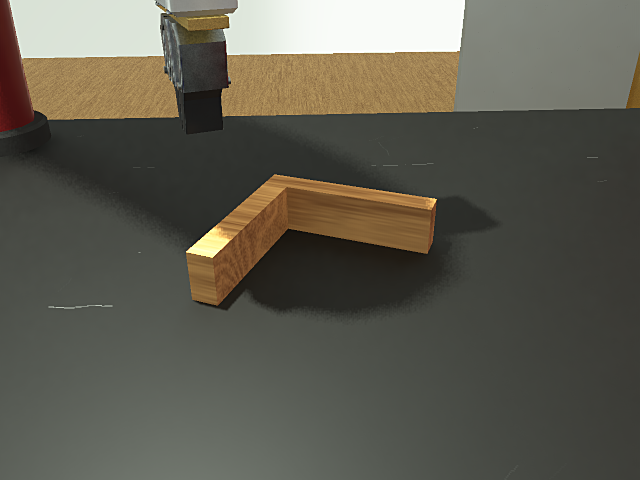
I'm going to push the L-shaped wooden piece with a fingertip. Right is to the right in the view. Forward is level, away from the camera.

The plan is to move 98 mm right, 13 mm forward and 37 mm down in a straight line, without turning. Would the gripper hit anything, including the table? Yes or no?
No
